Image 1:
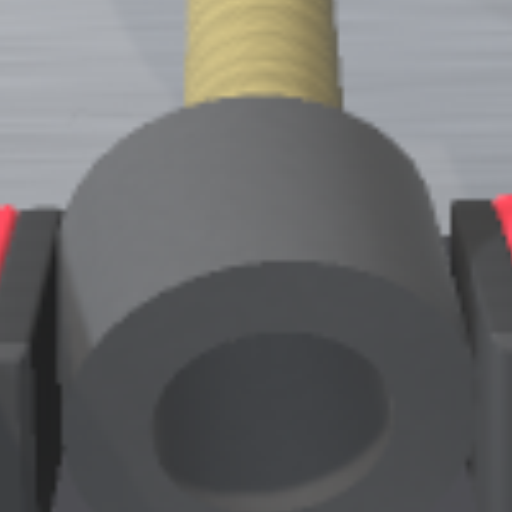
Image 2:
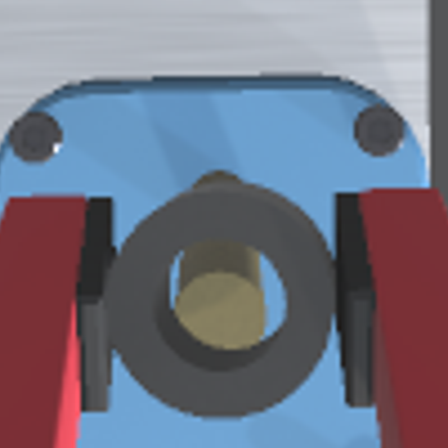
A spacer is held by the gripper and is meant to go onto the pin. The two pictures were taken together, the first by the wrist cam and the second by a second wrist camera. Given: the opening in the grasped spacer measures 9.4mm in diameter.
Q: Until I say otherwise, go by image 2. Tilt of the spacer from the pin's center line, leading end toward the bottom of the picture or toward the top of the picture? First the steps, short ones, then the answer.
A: Leading end at (230, 287)
10 mm back along its center line: (219, 304)
If it were straight, that would be at (231, 312)
The difference has a component of 8.1 px toward the top of the picture
At about 13.91 px/mm, that's 8.1 / 13.91 = 0.6 mm
Its rear end leans asin(0.6 / 10) = 3° that way, so its leading end points toward the bottom of the picture
Answer: Down
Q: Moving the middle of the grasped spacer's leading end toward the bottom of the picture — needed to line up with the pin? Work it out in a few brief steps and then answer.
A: Leading end at (230, 287), pin at (220, 317)
Gap along the axis ≈ 0.9 mm
Pushed straight on, it lands at (230, 285)
Its miss has a component of 32.9 px toward the top of the picture
Scale that way ≈ 12.91 px/mm
Offset = 32.9 / 12.91 = 2.5 mm
Answer: Yes
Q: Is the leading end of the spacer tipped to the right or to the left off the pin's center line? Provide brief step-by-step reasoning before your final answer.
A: Leading end at (230, 287)
10 mm back along its center line: (219, 304)
If it were straight, that would be at (231, 312)
The difference has a component of 11.9 px to the left
At about 14.1 px/mm, that's 11.9 / 14.1 = 0.8 mm
Its rear end leans asin(0.8 / 10) = 5° that way, so its leading end points to the right
Answer: Right
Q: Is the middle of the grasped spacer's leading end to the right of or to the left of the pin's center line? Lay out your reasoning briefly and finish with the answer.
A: Leading end at (230, 287), pin at (220, 317)
Gap along the axis ≈ 0.9 mm
Pushed straight on, it lands at (230, 285)
Its miss has a component of 10.5 px to the right
Scale that way ≈ 13.08 px/mm
Offset = 10.5 / 13.08 = 0.8 mm
Answer: Right
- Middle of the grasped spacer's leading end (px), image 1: (247, 245)
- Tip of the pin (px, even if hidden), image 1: (265, 183)
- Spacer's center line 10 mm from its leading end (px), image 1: (271, 412)
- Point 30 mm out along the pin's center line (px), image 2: (220, 412)
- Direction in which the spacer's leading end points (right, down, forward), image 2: [0.10, -0.04, 0.99]
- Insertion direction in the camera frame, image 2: [0.01, -0.10, 1.00]
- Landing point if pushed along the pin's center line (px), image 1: (246, 232)
